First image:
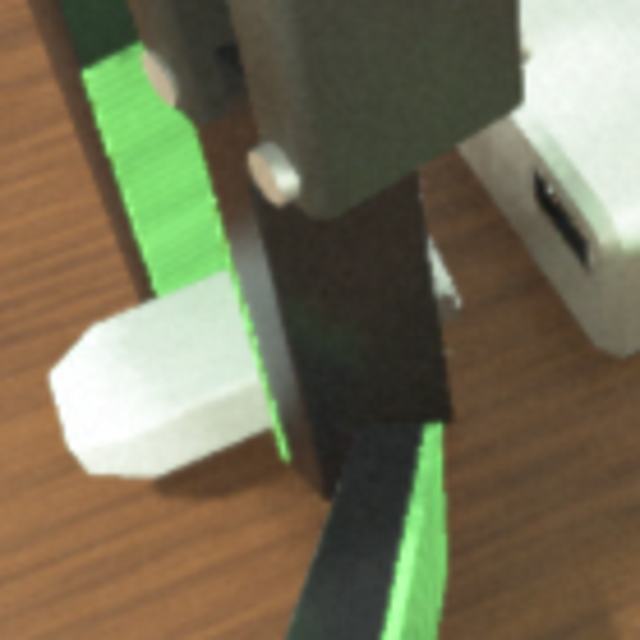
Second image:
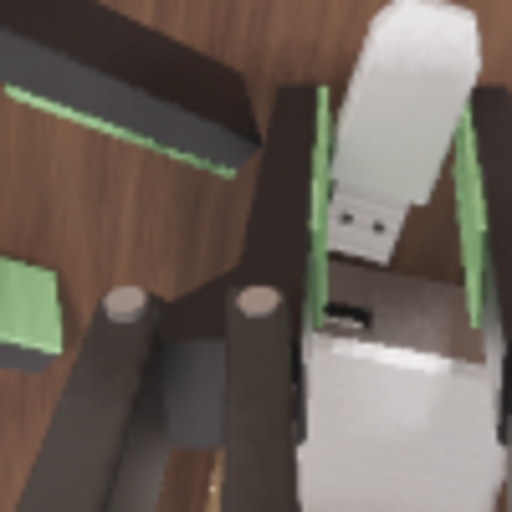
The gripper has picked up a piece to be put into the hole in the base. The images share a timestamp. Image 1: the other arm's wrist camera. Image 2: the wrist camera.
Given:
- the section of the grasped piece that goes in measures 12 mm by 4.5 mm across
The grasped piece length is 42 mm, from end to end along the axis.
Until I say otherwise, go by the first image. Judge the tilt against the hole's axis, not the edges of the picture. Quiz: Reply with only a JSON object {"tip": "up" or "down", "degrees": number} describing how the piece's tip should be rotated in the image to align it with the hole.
{"tip": "down", "degrees": 2}

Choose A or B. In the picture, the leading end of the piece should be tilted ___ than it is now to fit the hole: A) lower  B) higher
A

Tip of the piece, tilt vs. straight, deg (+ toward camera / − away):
12°
